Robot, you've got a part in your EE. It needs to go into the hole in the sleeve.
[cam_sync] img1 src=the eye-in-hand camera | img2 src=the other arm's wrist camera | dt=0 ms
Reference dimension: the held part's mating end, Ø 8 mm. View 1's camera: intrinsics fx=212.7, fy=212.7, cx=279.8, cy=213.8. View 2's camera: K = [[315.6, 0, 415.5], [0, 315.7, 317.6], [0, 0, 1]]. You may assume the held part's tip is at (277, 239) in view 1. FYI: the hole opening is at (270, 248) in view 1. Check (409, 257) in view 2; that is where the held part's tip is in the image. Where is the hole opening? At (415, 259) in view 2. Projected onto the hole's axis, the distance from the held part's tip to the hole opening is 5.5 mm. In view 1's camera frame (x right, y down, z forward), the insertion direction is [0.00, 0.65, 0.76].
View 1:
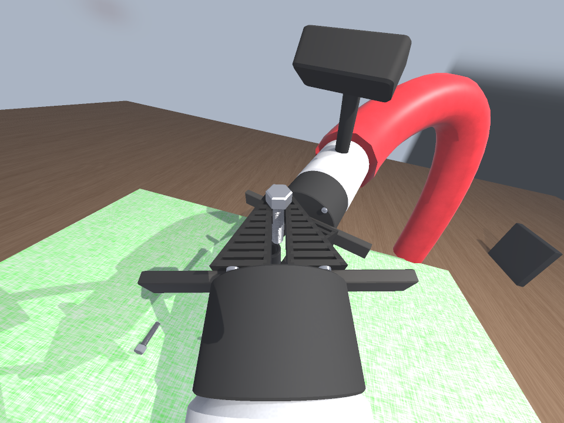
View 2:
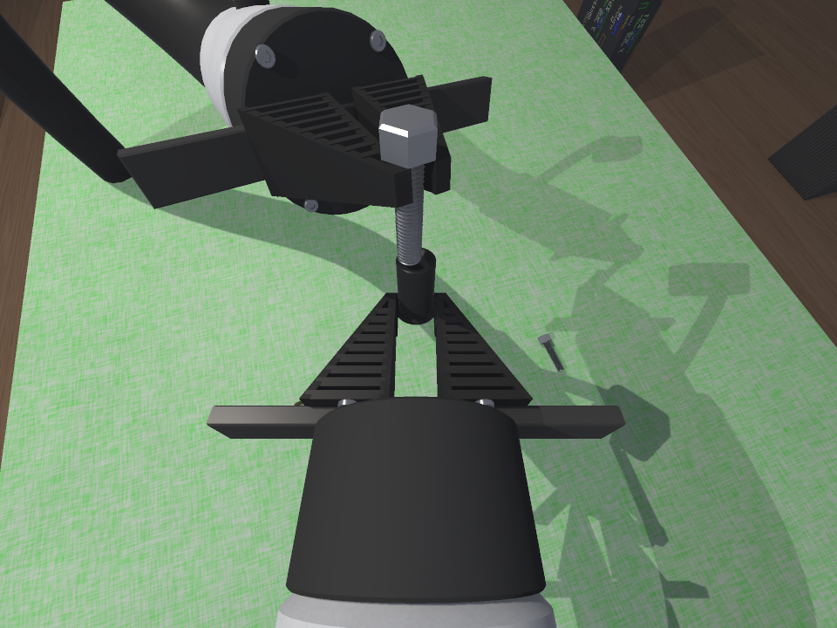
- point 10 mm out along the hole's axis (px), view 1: (269, 240)
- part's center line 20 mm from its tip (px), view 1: (278, 219)
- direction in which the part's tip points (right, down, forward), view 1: [-0.03, 0.70, 0.71]
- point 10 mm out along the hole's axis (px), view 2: (415, 235)
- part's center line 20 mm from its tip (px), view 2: (409, 204)
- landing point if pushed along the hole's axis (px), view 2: (409, 269)
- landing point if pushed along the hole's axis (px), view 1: (277, 244)
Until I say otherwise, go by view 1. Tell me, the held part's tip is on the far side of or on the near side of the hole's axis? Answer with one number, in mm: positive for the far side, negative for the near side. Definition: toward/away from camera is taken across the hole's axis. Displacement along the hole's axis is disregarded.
3.4
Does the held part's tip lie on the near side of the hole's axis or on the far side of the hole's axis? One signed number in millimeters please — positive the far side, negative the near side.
3.4
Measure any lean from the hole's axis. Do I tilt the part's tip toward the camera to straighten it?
No.
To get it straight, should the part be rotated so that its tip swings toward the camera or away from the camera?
Away from the camera
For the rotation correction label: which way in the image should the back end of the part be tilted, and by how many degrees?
Left, 1.8°
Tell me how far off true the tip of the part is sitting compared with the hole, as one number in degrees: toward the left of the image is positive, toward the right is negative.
1.8°
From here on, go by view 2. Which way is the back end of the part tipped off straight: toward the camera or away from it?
The back end is tipped toward the camera.
